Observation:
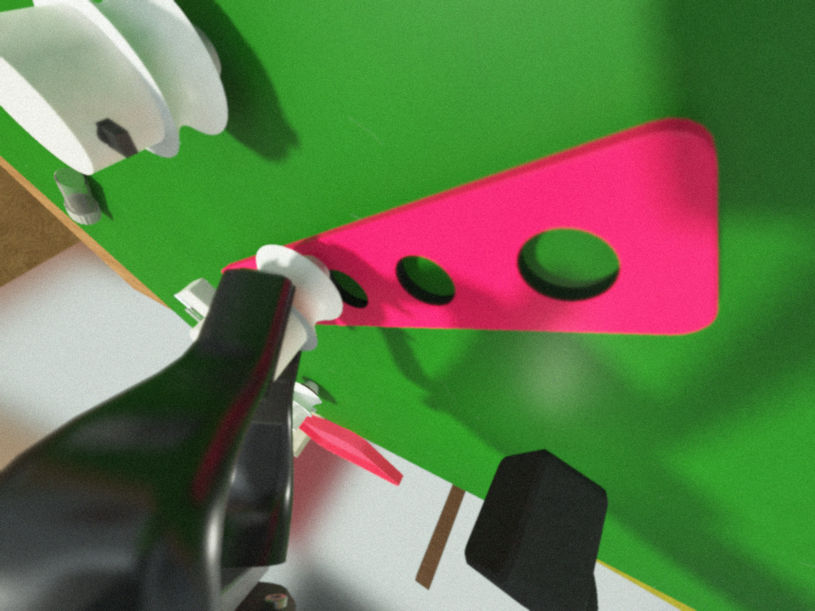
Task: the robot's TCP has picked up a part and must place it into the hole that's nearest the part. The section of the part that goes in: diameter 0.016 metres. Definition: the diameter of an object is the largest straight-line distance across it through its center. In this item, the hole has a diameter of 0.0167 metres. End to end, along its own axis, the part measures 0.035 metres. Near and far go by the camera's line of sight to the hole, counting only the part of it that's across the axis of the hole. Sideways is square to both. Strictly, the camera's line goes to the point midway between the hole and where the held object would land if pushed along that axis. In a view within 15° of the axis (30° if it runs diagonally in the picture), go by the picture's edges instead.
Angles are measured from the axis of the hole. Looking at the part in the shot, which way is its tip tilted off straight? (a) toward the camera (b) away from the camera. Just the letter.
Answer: b

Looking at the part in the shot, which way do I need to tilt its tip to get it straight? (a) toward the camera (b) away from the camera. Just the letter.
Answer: a

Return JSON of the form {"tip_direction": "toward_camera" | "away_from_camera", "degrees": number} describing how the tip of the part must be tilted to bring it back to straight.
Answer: {"tip_direction": "toward_camera", "degrees": 5}

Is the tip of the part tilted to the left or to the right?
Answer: The tip is tilted to the left.

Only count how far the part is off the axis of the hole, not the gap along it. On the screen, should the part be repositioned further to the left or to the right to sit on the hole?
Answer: It should be repositioned further to the right.

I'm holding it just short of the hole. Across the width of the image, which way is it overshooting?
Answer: To the left.
